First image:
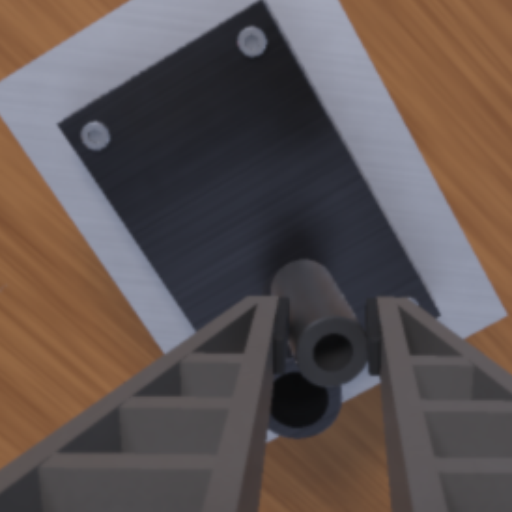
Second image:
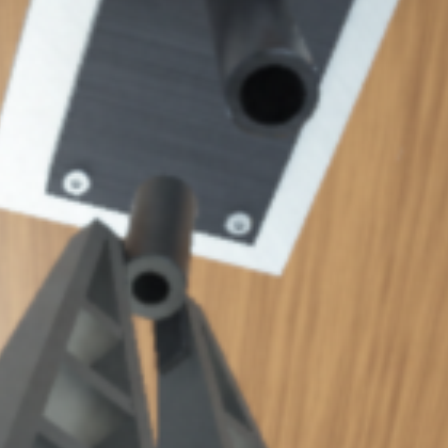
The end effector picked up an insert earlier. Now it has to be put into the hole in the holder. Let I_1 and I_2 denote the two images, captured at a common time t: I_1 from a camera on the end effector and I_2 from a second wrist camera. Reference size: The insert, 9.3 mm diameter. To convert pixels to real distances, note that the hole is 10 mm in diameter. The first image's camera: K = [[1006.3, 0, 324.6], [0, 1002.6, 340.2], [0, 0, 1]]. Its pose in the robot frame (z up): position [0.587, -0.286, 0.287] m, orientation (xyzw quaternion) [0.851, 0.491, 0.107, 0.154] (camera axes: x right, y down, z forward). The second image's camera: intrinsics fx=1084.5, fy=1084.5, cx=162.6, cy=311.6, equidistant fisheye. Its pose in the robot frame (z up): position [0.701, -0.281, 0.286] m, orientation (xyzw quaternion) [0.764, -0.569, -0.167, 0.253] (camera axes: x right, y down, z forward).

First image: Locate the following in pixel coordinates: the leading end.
(302, 290)
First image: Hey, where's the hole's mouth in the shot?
(297, 400)
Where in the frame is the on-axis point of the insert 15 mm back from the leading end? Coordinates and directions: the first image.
(319, 325)
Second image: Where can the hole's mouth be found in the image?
(272, 95)
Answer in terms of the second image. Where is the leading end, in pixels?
(164, 204)
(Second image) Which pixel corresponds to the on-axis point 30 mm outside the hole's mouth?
(302, 195)
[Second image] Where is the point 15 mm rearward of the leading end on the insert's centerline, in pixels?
(156, 251)
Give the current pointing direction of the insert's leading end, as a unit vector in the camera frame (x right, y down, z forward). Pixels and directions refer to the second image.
[0.07, -0.50, 0.86]
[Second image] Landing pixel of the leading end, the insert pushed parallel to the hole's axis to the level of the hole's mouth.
(163, 179)
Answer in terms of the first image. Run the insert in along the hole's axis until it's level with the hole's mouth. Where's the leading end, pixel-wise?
(302, 274)
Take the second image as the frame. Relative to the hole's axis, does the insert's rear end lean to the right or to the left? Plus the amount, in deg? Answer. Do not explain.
left, 5 deg
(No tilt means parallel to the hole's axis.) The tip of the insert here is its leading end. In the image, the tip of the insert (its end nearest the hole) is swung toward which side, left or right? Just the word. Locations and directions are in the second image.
right
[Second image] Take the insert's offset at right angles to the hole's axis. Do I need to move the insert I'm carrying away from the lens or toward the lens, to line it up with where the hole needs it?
I need to move it toward the lens.
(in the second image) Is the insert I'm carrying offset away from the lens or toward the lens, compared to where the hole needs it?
It's offset away from the lens.
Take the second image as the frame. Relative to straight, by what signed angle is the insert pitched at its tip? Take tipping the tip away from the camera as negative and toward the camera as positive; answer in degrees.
-6°
